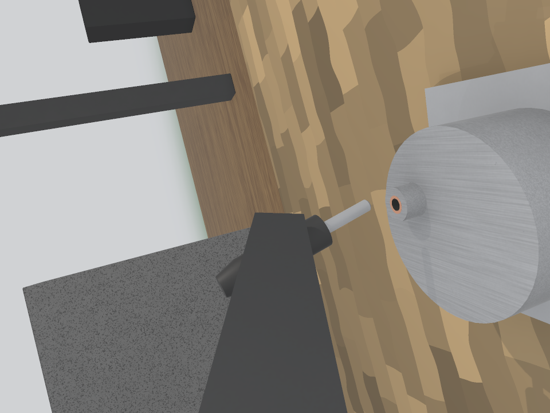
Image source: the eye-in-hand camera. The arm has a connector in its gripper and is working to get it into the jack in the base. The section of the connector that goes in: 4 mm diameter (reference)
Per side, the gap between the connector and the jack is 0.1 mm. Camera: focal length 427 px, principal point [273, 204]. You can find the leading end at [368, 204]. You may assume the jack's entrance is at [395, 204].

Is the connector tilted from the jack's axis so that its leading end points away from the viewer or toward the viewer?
toward

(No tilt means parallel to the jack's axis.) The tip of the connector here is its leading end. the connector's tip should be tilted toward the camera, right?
no

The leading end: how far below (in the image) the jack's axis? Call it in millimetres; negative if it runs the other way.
-2.5

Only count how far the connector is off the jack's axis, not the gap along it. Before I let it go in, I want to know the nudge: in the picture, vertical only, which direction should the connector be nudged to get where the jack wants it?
Down

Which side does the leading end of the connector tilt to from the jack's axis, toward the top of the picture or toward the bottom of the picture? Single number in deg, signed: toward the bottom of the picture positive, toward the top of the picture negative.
-12.9
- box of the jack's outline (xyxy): [391, 198, 399, 210]
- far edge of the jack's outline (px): [392, 205]
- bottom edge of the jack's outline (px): [397, 210]
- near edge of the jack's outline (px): [399, 203]
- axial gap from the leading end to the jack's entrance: 10.9 mm
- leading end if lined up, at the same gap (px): [368, 212]
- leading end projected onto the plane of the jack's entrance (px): [396, 196]
